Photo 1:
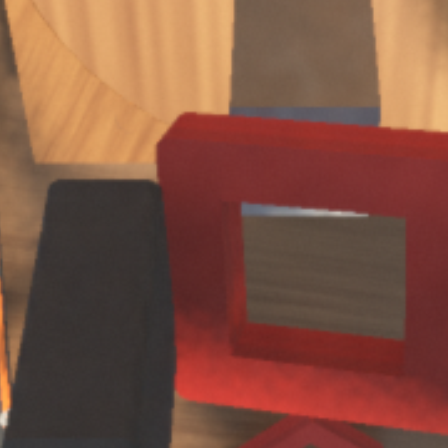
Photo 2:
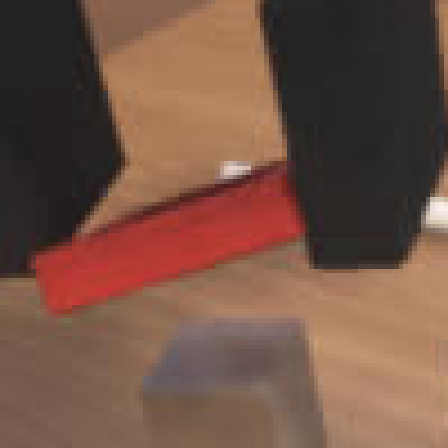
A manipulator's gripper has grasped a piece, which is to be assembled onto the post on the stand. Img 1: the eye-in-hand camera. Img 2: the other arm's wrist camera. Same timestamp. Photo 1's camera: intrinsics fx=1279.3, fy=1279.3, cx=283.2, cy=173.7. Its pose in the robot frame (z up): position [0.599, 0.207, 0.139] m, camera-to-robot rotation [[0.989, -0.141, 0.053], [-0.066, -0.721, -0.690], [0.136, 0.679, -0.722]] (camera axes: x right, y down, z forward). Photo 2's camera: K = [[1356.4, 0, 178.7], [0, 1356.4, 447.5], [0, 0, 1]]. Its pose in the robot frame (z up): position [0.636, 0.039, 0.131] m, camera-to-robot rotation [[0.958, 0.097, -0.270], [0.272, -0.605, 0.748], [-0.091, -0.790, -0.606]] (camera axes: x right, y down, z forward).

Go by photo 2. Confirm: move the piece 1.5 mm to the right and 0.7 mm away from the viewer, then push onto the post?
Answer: No. That move goes the wrong way. Tilt the piece's rear end 6° to the right and 21° toward the viewer, pivoting on its leading end. Turn it 4° clockwise, as seen from its rear end. Move the piece 1.5 mm to the left and 0.7 mm away from the viewer. Then push it straight on.
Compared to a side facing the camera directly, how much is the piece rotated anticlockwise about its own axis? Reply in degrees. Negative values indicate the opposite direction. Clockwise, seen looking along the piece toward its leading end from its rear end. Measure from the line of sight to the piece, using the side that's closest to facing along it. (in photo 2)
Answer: -23
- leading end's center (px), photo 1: (328, 257)
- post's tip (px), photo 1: (304, 163)
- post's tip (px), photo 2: (222, 353)
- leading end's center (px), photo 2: (215, 249)
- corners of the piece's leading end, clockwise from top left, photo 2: (46, 319), (150, 257), (371, 185), (300, 239)
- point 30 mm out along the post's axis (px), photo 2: (143, 26)
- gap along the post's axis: 10.5 mm
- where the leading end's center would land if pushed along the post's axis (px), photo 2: (239, 353)
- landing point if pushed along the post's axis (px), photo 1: (325, 163)
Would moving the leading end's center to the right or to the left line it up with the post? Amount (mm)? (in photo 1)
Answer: left, 1.7 mm
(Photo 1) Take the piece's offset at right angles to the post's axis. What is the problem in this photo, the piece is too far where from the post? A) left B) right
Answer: B
